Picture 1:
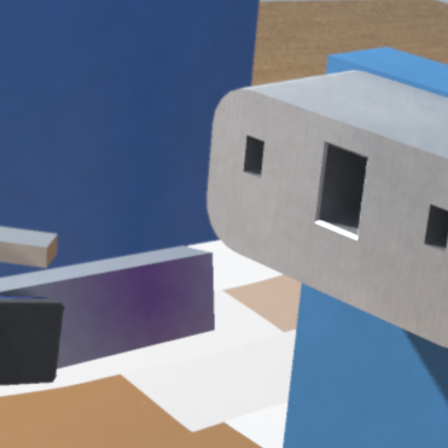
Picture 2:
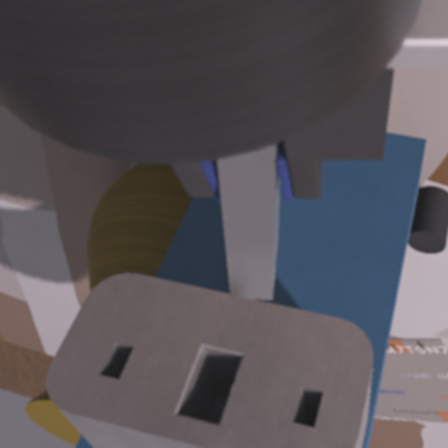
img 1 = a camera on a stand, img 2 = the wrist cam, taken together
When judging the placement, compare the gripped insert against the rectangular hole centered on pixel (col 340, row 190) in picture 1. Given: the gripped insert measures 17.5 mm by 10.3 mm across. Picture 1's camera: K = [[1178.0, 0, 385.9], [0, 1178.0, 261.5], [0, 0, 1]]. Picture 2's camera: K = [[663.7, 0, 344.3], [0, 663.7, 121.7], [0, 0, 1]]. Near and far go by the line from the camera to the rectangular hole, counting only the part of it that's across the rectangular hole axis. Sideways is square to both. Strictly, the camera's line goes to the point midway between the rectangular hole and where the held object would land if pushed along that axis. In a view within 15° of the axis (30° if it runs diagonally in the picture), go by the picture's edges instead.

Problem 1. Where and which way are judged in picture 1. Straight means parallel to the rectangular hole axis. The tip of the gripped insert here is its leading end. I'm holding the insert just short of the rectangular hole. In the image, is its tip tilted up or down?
Down
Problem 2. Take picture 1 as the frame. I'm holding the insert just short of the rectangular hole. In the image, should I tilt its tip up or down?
Up
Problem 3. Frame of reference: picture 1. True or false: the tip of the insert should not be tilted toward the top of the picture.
False
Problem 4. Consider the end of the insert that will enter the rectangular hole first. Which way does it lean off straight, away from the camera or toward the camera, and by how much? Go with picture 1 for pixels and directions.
Toward the camera, 3°
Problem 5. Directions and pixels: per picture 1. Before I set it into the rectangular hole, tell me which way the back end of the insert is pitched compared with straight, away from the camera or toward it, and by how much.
Away from the camera by 3°
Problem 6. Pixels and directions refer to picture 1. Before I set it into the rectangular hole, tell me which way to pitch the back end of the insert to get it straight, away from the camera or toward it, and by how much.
Toward the camera by 3°
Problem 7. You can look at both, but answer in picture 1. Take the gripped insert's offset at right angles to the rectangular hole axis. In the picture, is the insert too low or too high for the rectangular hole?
It's too low in the picture.
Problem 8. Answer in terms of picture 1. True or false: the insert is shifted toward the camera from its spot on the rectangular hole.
False
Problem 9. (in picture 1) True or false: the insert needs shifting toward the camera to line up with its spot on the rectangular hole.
True
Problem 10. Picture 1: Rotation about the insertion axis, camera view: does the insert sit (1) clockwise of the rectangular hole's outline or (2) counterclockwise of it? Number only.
2
